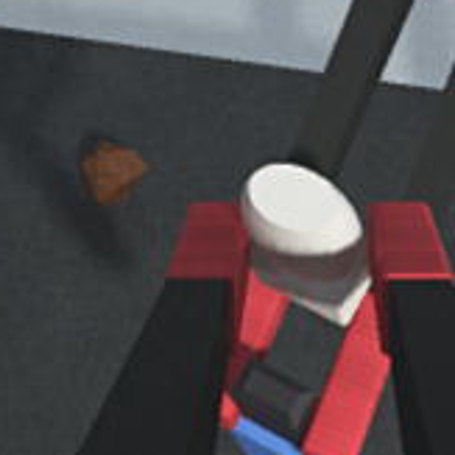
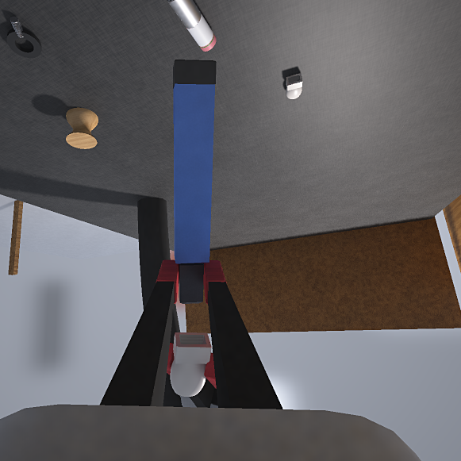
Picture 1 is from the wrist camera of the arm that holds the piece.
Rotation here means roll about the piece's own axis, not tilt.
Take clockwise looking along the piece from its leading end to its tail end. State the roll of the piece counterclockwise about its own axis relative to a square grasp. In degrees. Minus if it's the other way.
30
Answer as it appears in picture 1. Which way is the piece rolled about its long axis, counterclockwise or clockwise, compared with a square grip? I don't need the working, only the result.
clockwise
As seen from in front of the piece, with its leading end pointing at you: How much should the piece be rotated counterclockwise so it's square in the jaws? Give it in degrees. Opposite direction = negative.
-30
